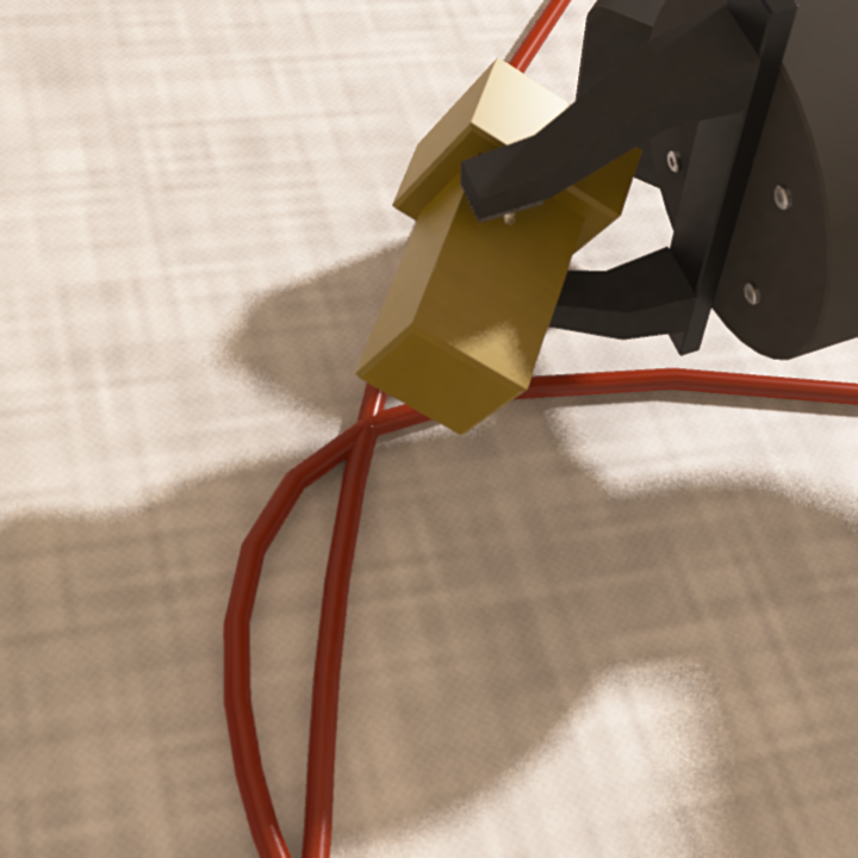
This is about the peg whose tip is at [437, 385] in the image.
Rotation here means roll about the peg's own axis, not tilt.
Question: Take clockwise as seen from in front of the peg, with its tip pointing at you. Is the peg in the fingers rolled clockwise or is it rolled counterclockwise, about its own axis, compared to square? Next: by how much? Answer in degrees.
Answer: Clockwise, 27 degrees

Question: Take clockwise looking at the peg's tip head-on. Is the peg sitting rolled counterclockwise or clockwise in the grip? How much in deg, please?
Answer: Clockwise, 27 degrees
